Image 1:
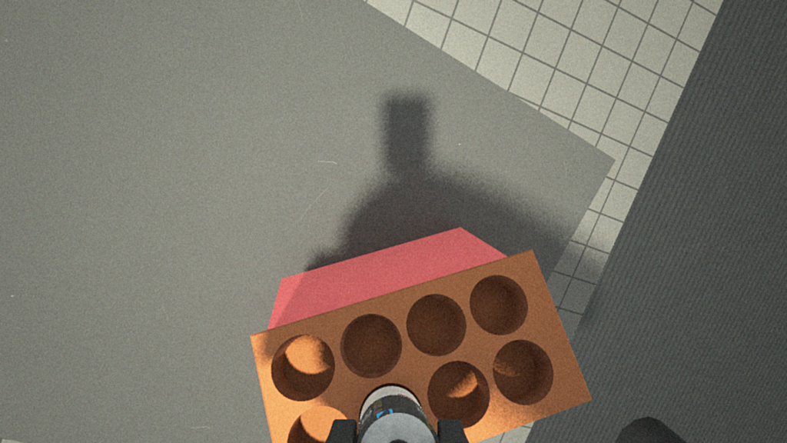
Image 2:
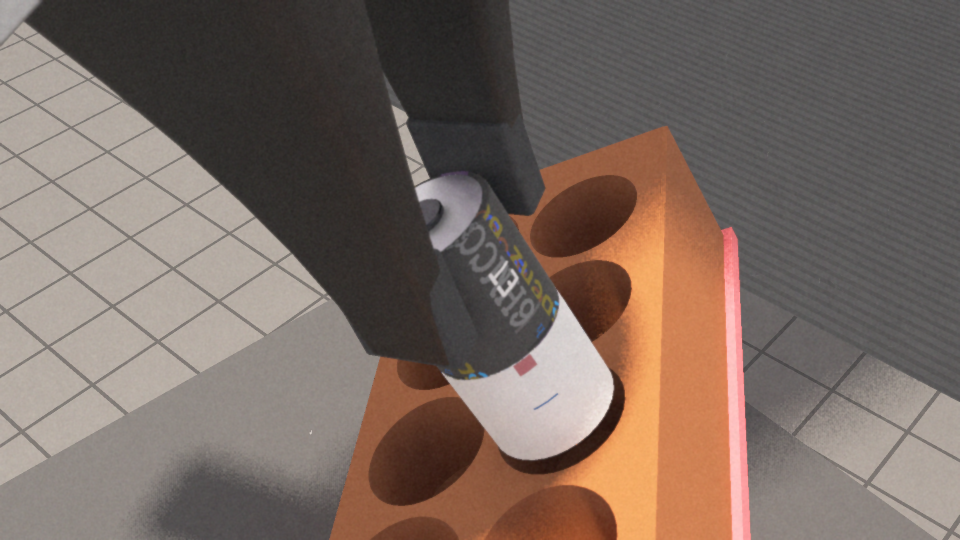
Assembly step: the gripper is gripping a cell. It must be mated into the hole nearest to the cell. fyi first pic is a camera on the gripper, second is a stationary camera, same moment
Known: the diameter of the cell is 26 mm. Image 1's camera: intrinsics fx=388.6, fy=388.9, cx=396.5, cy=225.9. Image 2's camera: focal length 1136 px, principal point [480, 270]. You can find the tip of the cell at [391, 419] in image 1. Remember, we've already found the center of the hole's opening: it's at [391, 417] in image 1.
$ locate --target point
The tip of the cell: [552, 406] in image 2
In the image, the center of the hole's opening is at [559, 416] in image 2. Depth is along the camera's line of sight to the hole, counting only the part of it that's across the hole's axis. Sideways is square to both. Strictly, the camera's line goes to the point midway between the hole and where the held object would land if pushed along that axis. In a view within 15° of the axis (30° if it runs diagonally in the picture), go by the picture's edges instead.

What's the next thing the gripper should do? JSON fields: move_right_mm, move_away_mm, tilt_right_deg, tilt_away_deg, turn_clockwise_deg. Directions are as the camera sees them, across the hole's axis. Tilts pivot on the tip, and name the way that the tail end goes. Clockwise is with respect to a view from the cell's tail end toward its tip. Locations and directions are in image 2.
{"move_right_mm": 0.0, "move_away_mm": 0.1, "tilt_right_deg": 0, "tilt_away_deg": 0, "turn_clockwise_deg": 0}
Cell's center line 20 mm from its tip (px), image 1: [393, 431]
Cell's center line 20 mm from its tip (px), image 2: [504, 338]
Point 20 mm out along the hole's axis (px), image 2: [512, 349]
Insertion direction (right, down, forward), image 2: [0.48, 0.69, 0.54]
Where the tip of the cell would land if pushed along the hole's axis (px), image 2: [559, 416]
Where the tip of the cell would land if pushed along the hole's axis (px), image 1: [391, 417]

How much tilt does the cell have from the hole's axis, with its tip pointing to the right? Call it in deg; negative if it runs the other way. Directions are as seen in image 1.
0
